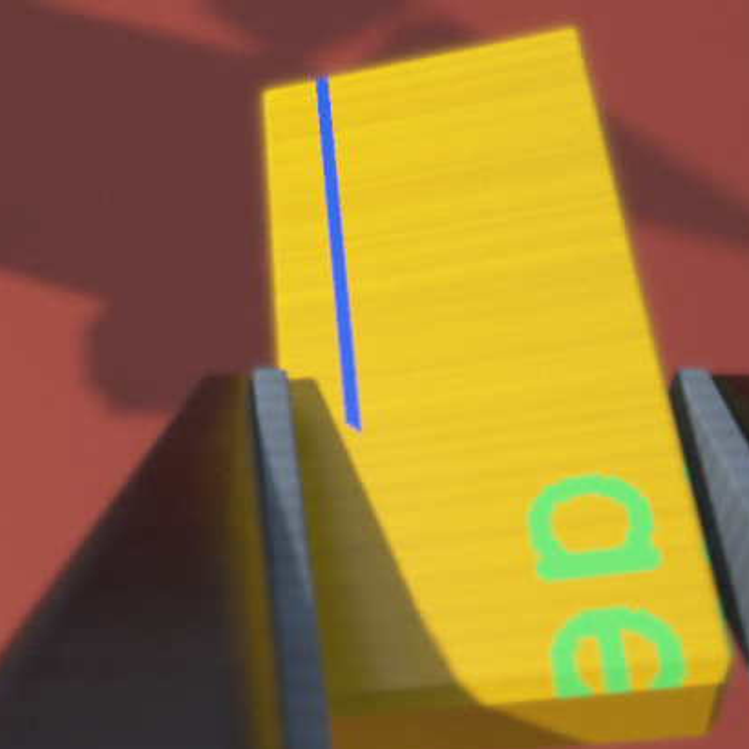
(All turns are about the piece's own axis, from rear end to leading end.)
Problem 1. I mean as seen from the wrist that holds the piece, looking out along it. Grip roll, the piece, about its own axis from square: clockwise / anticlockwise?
anticlockwise

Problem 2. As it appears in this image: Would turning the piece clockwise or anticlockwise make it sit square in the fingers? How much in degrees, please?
clockwise, 15°
